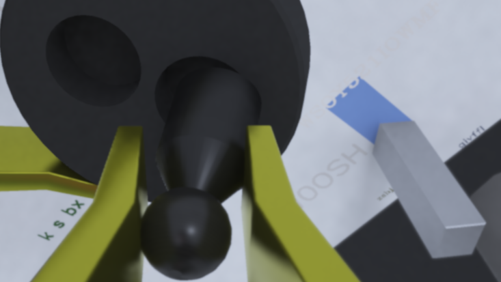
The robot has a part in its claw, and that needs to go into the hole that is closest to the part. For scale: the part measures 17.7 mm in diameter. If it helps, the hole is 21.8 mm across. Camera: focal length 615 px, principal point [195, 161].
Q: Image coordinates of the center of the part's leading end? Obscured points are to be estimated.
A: [218, 98]
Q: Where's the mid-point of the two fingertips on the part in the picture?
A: [194, 170]
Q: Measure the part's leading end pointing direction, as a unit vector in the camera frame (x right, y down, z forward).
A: [0.19, -0.76, 0.62]
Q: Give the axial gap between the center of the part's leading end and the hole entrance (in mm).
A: 5.1
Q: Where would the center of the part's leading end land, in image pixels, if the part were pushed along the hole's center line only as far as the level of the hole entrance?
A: [223, 86]
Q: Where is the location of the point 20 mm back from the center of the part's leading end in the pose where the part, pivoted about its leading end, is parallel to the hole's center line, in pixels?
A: [197, 153]
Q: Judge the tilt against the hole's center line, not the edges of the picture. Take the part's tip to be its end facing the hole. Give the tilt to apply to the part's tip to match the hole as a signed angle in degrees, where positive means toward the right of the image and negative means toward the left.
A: +6°
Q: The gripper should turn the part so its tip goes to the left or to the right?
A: So the tip goes to the right.
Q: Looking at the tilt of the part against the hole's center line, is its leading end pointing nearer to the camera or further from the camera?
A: nearer
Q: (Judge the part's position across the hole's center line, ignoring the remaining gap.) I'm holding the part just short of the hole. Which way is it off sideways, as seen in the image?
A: Right.
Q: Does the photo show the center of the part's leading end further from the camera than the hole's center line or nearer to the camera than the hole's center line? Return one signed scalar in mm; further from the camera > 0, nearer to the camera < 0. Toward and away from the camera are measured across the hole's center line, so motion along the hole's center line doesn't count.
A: -5.5
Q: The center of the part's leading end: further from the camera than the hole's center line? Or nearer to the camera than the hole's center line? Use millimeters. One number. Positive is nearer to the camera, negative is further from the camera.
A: 5.5
